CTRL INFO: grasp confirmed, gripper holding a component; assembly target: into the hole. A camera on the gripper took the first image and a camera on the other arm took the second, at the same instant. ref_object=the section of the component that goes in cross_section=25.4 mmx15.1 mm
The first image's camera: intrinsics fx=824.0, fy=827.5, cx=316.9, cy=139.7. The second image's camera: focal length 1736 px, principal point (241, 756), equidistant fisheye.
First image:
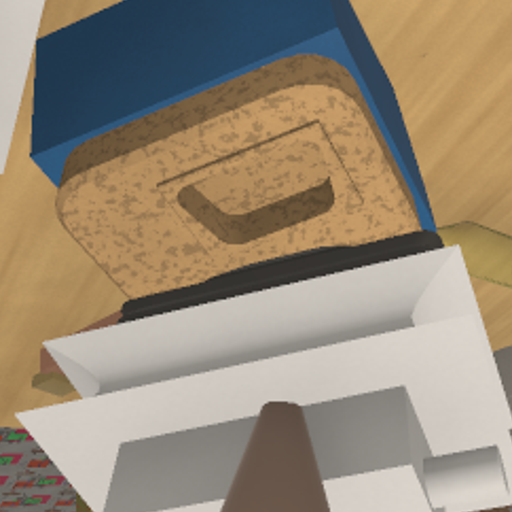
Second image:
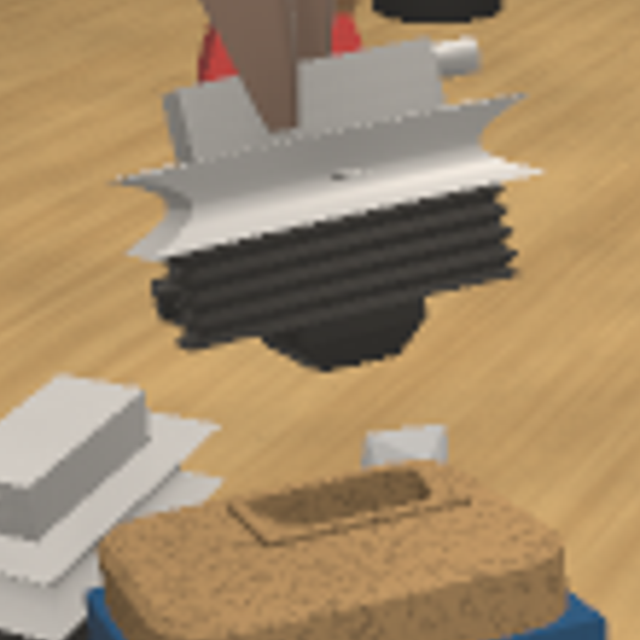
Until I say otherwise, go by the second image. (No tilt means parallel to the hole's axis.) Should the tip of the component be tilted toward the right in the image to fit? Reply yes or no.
no
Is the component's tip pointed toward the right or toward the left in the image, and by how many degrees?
Toward the right, 5.4°
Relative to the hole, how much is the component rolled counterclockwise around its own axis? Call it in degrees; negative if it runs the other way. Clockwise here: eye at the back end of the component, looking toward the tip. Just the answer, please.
-5.3
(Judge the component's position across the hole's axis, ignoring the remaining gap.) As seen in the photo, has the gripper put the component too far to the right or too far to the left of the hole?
It has put it too far to the right.
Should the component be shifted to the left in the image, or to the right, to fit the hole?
It should be shifted to the left.
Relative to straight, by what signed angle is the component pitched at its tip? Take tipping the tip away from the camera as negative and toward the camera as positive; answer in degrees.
+5.5°
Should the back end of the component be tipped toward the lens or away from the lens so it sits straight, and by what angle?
Toward the lens, 5.5°
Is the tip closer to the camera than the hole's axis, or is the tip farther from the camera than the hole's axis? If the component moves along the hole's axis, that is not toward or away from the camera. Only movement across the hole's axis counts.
farther
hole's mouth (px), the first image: (262, 197)
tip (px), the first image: (293, 273)
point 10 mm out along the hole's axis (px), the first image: (264, 236)
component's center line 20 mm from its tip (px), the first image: (287, 369)
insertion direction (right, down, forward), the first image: [-0.09, -0.62, 0.78]
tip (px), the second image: (359, 360)
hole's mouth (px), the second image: (344, 497)
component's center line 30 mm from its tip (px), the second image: (316, 166)
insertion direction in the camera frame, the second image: [0.13, 0.89, 0.44]
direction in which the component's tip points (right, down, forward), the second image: [0.22, 0.91, 0.34]
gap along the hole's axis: 21 mm
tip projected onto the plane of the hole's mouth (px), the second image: (374, 491)
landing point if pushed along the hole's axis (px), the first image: (286, 188)
